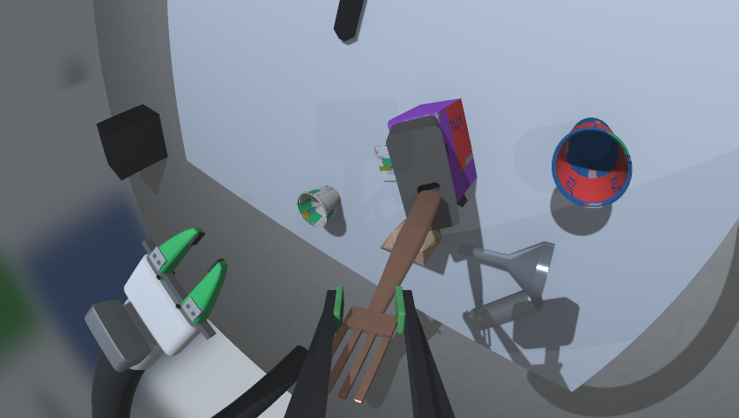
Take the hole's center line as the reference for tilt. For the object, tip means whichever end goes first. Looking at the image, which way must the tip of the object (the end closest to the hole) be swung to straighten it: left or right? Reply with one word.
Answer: left
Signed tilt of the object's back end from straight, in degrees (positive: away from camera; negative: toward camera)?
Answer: +2°
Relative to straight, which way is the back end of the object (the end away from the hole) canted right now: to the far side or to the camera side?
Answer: Far side
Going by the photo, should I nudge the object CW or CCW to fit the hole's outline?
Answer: Nudge it 17° CCW.
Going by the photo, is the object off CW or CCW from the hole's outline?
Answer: It's off 17° CW.
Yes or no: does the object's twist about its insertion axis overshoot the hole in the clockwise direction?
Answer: Yes
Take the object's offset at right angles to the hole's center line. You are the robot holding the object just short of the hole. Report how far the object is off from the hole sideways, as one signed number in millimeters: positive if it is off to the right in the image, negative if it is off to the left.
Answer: +2 mm
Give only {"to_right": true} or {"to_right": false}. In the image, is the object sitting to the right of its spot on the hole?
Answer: {"to_right": true}
